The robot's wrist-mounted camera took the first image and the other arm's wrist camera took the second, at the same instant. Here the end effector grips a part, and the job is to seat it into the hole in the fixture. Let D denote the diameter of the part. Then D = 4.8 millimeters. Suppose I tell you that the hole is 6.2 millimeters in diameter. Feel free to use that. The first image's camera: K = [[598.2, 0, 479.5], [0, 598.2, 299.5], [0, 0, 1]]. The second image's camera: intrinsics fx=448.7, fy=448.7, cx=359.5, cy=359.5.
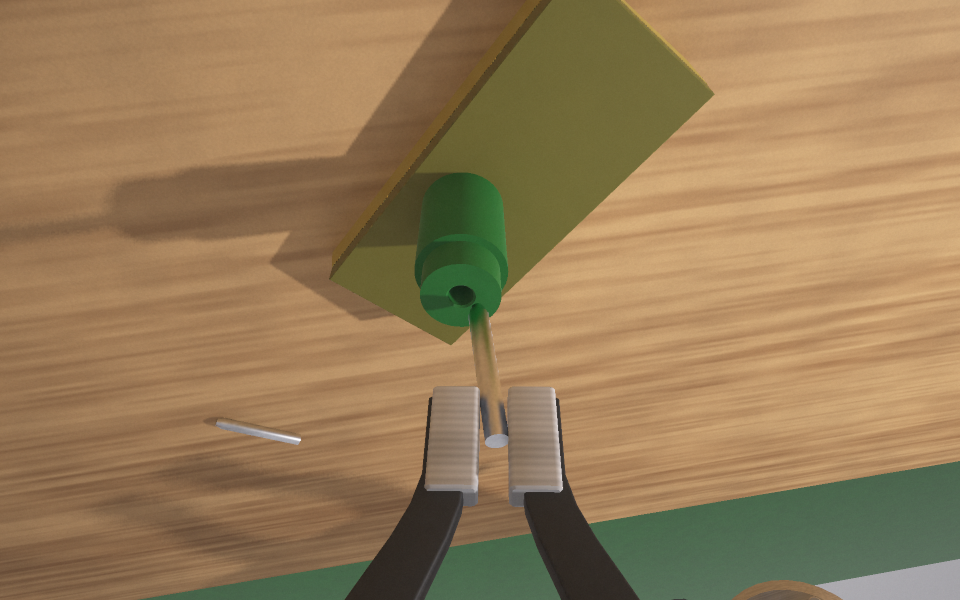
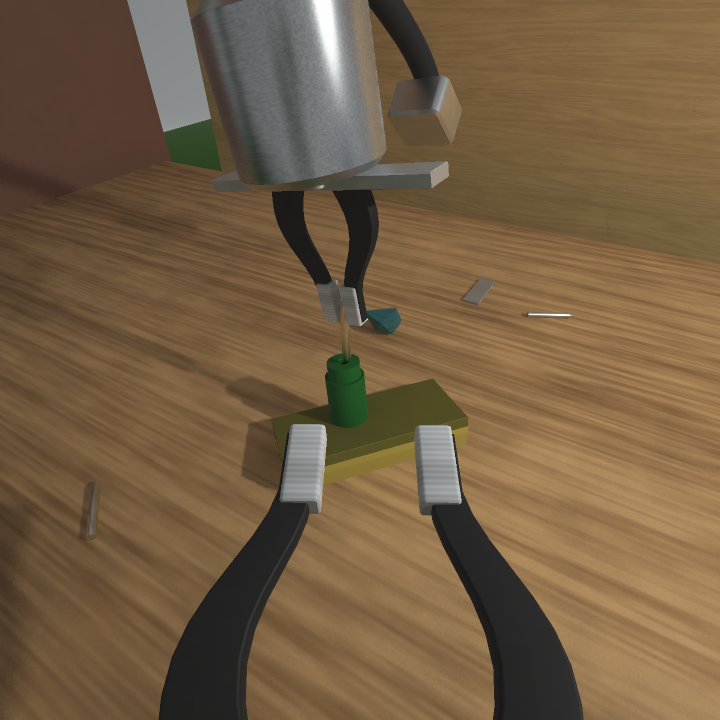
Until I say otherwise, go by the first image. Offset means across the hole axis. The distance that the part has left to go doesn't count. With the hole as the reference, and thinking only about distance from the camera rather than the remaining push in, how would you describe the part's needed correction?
Closer to the camera
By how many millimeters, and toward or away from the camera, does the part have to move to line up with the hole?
1.1 mm toward the camera.
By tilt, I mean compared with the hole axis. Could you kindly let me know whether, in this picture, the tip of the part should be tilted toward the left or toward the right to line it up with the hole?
The tip should be tilted toward the right.
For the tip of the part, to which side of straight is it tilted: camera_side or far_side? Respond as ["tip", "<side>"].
["tip", "camera_side"]
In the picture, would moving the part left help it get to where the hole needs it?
Yes
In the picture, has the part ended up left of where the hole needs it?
No
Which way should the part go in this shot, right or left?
It should go left.
